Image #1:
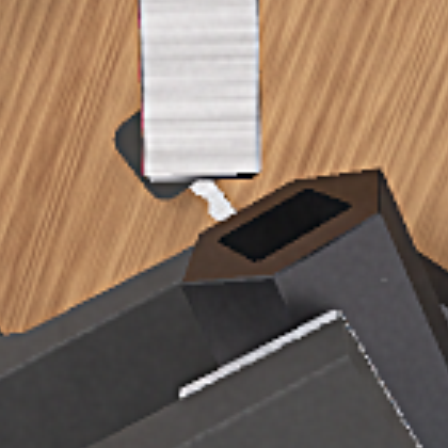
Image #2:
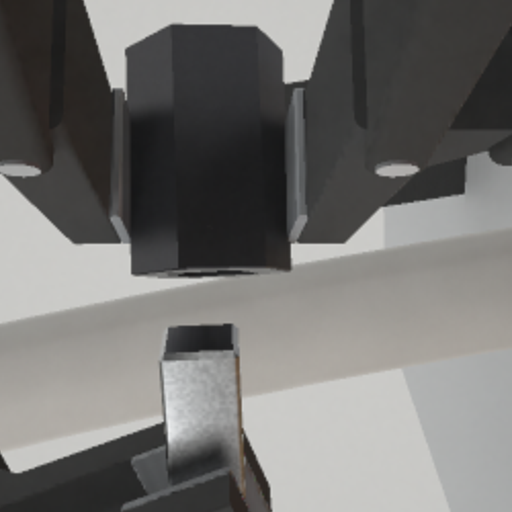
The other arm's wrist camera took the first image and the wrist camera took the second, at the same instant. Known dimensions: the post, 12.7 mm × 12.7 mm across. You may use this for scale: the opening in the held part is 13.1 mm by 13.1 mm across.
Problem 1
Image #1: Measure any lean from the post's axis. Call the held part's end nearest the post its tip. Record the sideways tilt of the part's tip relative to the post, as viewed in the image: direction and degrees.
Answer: Left, 23°
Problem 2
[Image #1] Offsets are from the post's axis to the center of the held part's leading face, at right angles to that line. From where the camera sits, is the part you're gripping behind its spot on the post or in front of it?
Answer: Behind
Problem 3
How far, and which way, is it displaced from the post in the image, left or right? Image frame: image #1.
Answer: 9.1 mm right
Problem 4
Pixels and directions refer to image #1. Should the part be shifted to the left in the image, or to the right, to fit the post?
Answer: It should be shifted to the left.
